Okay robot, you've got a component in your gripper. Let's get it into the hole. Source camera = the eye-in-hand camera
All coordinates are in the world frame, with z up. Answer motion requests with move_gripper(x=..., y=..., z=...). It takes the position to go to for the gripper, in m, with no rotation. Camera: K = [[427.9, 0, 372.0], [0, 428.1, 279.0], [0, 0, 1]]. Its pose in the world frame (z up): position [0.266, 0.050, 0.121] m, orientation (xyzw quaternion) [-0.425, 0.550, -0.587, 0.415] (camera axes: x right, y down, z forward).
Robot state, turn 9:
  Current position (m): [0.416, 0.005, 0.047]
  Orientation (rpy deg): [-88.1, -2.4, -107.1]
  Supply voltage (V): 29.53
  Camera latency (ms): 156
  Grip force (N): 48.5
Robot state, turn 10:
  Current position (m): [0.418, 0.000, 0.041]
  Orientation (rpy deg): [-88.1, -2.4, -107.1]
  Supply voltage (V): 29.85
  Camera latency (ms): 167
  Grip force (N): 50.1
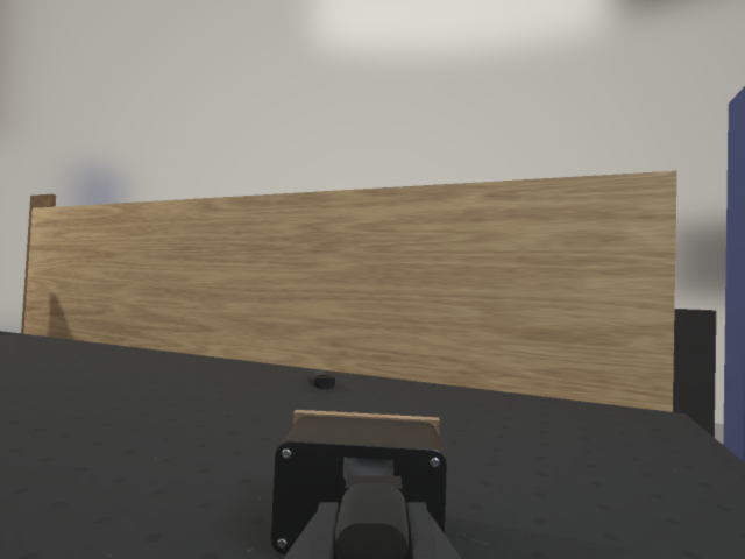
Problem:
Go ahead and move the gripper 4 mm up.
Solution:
move_gripper(x=0.418, y=0.000, z=0.045)
